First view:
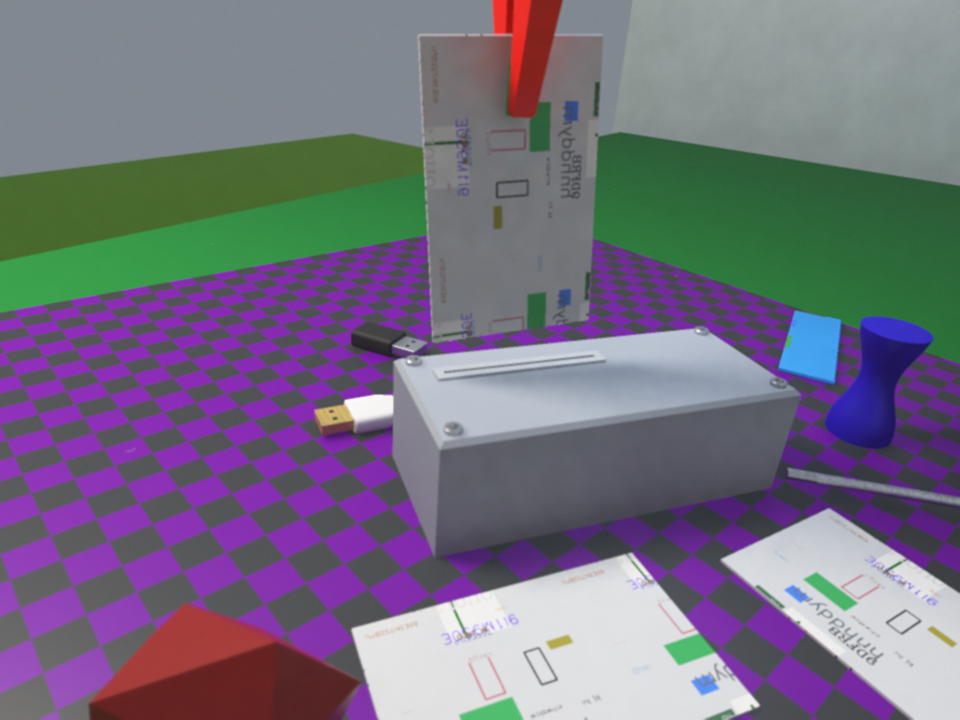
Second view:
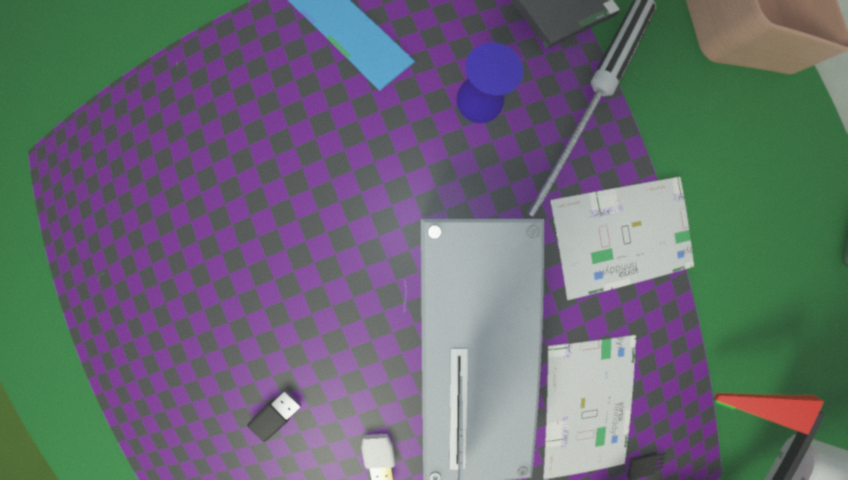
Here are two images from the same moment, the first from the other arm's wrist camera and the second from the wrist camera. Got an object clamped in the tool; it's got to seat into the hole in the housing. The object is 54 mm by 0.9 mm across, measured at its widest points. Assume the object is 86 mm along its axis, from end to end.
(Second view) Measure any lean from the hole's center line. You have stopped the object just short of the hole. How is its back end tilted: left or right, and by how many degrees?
Left, 6°

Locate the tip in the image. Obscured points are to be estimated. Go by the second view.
(459, 433)

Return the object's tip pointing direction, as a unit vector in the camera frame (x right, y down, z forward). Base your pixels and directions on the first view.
[0.02, 0.92, 0.40]

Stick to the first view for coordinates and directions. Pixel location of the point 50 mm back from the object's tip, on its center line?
(514, 171)

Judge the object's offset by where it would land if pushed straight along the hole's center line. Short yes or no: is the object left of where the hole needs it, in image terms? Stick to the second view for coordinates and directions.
Yes

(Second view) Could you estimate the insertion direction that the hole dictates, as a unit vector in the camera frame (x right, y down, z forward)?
[-0.02, -0.02, 1.00]

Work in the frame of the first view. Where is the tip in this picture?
(513, 330)

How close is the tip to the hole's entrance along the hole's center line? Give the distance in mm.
12.2 mm

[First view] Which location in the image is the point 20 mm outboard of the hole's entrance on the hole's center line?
(528, 308)

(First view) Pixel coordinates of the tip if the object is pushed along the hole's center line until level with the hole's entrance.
(510, 364)

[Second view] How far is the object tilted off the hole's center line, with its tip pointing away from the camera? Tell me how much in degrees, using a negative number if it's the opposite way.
-2

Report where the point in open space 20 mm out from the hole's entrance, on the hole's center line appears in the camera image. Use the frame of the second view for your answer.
(462, 433)

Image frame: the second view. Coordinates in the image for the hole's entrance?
(458, 413)

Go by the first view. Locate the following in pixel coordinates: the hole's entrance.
(522, 363)

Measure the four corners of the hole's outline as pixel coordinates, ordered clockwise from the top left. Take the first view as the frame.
(446, 371), (591, 354), (593, 356), (447, 373)

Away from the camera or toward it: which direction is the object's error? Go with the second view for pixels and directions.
Away from the camera.

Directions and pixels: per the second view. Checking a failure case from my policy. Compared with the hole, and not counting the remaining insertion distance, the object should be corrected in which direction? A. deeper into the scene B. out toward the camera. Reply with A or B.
B

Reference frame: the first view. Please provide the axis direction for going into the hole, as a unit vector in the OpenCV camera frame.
[-0.07, 0.89, 0.45]

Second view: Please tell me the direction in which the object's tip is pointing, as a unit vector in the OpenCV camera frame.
[0.07, -0.08, 0.99]

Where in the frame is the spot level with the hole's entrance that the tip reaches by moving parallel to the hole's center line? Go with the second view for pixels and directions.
(457, 421)

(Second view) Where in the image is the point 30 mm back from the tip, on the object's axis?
(459, 474)

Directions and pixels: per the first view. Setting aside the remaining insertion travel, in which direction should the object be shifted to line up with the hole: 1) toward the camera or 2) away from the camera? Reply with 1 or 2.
2

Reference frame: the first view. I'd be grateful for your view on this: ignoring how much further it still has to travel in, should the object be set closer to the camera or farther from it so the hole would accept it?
farther
